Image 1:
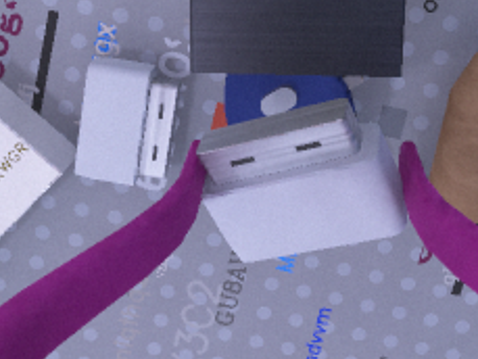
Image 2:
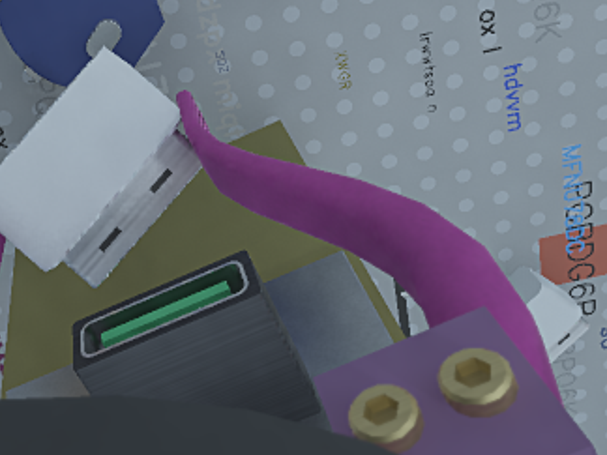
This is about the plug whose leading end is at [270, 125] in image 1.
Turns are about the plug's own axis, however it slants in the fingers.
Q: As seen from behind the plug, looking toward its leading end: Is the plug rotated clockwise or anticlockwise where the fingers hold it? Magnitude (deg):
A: 9° anticlockwise
